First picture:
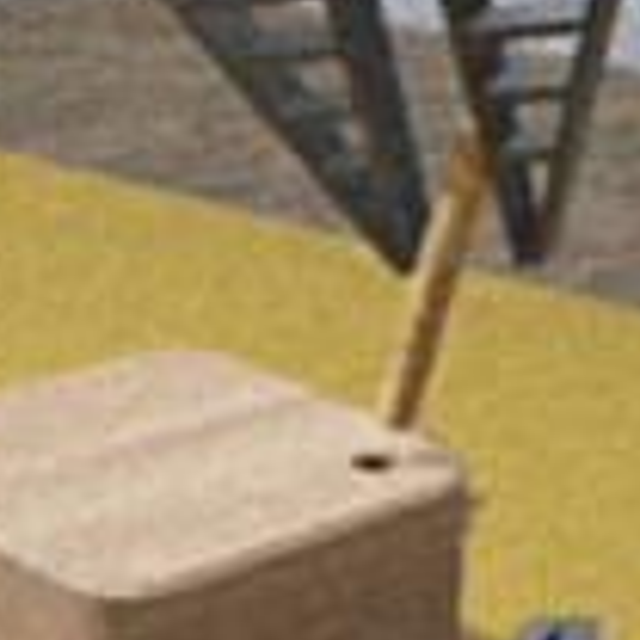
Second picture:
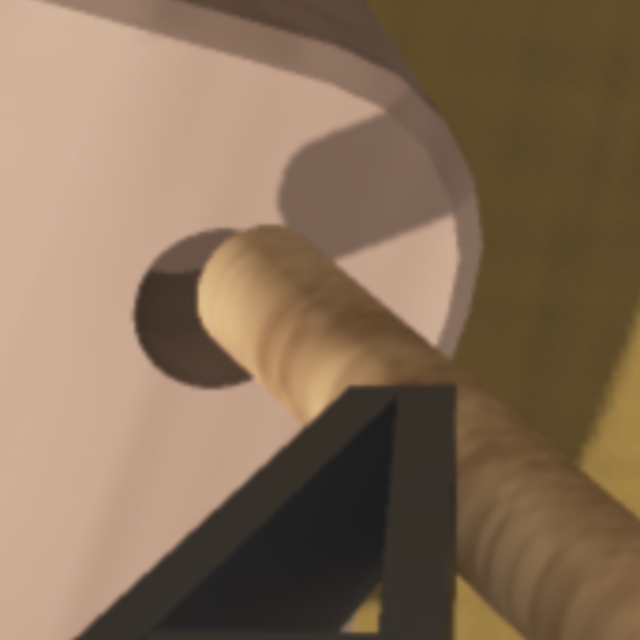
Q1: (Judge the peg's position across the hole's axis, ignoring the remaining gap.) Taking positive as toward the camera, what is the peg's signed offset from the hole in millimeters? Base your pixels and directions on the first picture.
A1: -2.0 mm
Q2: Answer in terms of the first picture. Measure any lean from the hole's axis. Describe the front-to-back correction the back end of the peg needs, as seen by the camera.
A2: Leaning away from the camera
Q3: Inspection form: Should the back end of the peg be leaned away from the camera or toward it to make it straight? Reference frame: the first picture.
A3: The back end should be leaned 8° away from the camera.
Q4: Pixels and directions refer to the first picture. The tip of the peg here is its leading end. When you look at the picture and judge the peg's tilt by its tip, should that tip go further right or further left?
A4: The tip should go further right.
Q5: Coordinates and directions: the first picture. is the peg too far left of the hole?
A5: no
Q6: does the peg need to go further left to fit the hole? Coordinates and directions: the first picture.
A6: yes
